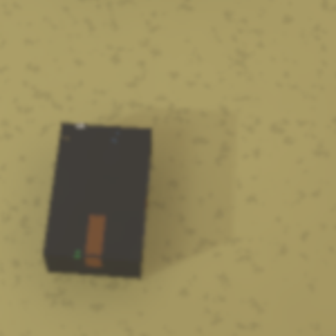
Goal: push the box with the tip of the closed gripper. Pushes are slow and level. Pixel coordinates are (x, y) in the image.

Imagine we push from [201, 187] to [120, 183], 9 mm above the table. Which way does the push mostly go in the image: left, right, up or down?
left

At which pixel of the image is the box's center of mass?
[100, 199]

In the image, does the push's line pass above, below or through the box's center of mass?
Above it

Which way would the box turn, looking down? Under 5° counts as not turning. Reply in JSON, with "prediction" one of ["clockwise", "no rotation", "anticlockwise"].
{"prediction": "anticlockwise"}
